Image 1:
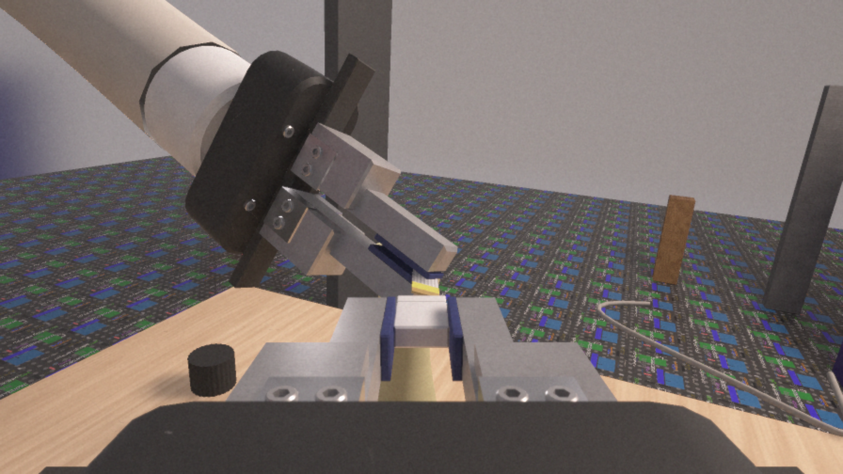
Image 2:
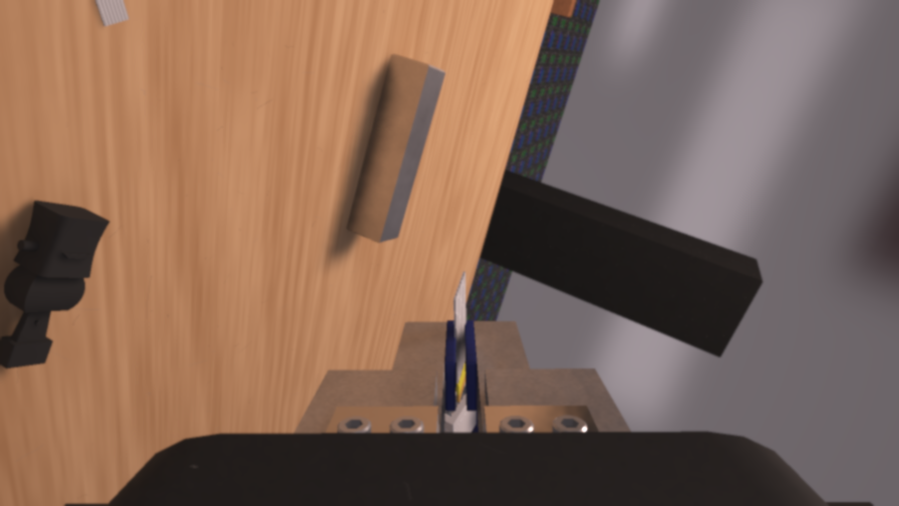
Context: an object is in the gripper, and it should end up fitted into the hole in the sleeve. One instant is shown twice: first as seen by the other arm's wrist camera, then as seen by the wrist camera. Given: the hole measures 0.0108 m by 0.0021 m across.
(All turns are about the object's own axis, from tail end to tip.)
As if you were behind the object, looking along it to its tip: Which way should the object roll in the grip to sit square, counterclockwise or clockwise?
counterclockwise
